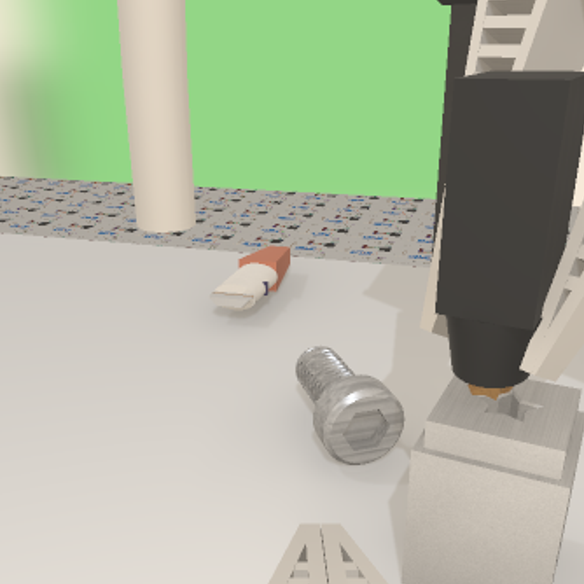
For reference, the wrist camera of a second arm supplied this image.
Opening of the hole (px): (506,404)
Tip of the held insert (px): (488,390)
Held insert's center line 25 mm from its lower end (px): (502,277)
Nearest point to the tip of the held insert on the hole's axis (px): (508,391)
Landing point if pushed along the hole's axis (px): (486,403)
